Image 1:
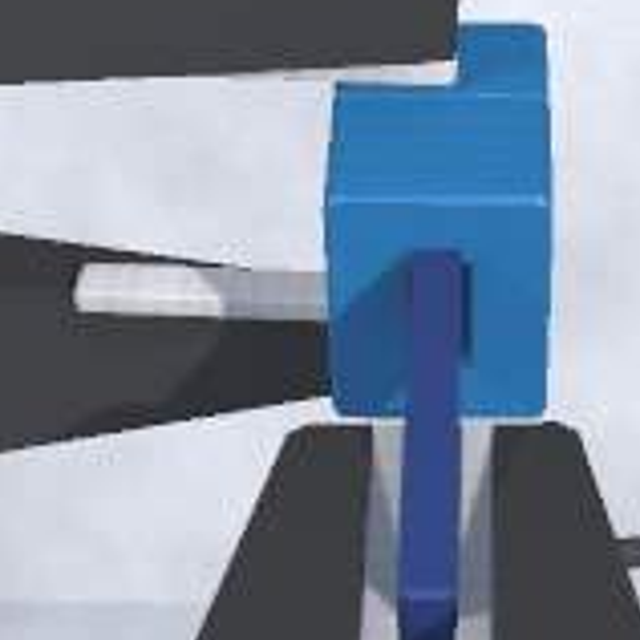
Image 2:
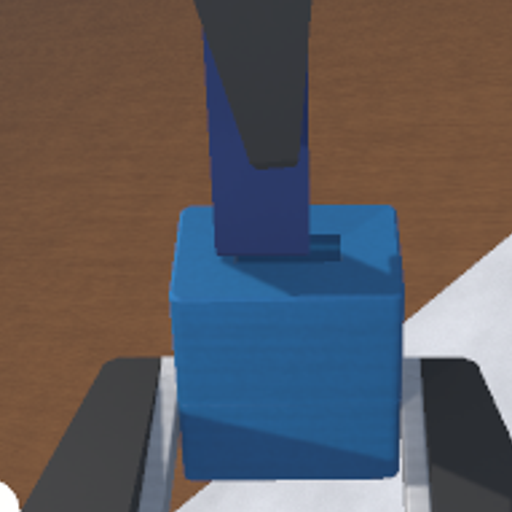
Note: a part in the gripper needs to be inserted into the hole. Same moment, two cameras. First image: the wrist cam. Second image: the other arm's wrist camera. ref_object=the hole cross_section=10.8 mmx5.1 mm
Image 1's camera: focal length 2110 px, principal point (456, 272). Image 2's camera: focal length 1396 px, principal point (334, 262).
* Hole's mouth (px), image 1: (438, 315)
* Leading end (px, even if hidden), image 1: (437, 292)
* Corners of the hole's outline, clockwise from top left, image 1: (405, 262), (471, 262), (470, 367), (407, 366)
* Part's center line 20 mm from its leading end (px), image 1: (432, 479)
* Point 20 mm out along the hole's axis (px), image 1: (433, 503)
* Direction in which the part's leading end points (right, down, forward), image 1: [0.01, -0.65, 0.76]
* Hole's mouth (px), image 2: (287, 248)
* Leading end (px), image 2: (263, 248)
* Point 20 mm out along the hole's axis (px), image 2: (283, 70)
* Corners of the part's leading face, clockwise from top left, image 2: (221, 240), (305, 239), (305, 255), (220, 256)
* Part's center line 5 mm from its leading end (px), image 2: (261, 206)
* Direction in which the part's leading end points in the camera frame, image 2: [0.00, 0.83, 0.56]
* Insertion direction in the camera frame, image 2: [0.00, 0.83, 0.56]
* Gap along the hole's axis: 0.1 mm
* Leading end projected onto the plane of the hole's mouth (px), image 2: (263, 249)
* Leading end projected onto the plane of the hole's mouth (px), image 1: (437, 291)
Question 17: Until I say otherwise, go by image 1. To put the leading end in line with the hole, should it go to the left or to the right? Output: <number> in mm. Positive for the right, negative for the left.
0.2
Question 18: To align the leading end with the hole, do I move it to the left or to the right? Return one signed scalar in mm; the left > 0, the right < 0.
-0.2
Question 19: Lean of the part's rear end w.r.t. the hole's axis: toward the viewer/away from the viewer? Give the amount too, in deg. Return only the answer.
0°
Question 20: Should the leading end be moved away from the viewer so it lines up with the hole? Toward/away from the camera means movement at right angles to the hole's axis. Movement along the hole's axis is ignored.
Yes
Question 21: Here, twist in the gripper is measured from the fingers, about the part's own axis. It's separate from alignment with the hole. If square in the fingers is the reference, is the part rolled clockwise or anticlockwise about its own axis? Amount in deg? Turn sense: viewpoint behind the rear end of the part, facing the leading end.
1° clockwise
